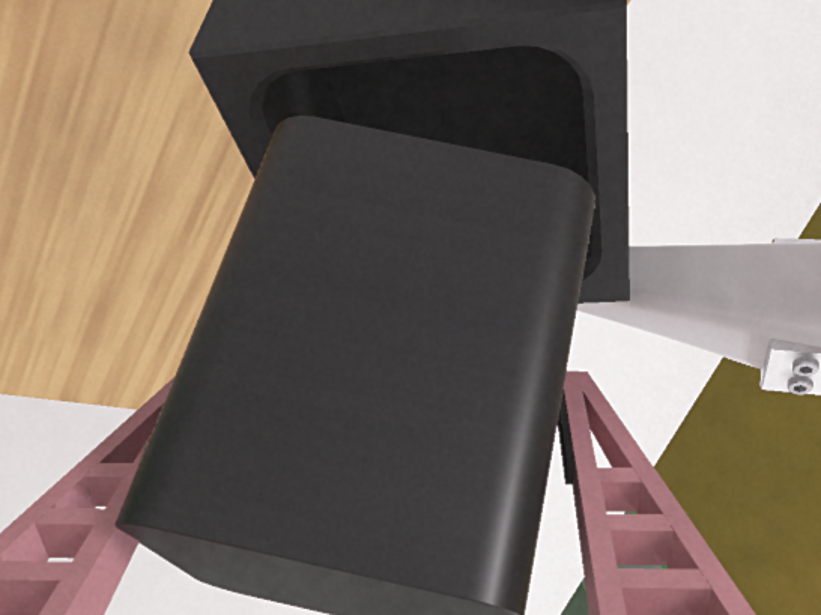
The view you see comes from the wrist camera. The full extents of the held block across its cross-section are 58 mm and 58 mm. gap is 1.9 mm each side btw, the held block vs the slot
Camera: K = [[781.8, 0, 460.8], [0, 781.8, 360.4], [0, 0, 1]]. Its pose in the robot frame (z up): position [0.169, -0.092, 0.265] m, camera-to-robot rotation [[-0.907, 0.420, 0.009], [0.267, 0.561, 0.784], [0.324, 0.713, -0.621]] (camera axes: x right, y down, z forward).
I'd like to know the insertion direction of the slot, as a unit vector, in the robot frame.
[-0.42, 0.00, -0.91]

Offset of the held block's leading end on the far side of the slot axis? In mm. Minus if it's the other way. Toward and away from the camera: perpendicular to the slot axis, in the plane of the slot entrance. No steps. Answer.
0.1

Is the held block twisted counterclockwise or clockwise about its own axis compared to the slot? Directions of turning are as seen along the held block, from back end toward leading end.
clockwise

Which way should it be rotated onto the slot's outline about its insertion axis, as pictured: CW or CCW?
CCW

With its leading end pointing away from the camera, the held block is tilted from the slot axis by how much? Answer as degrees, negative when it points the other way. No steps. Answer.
-9

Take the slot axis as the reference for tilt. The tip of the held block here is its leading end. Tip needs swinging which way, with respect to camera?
Away from the camera.

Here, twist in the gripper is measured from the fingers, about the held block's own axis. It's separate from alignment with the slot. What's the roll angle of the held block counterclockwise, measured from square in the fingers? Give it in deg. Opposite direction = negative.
-4

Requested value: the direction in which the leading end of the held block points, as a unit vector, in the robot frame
[-0.56, -0.11, -0.82]

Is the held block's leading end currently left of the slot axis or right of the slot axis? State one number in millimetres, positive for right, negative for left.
-0.1
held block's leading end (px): (431, 237)
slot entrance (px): (438, 194)
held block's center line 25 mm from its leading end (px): (401, 346)
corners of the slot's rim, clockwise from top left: (241, 83), (579, 46), (594, 282), (342, 295)
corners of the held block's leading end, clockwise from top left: (266, 106), (605, 173), (551, 333), (310, 282)
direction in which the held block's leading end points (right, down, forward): [0.21, -0.88, 0.42]
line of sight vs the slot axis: 44 degrees

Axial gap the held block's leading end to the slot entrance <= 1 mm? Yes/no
no
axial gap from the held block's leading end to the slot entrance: 12.3 mm
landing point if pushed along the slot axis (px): (438, 194)
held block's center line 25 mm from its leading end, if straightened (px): (417, 338)
